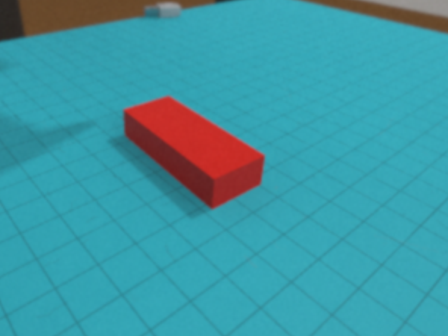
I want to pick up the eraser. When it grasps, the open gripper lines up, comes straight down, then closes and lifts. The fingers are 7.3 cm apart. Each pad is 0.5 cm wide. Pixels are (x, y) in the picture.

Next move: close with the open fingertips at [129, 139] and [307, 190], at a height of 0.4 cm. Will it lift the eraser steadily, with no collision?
No.
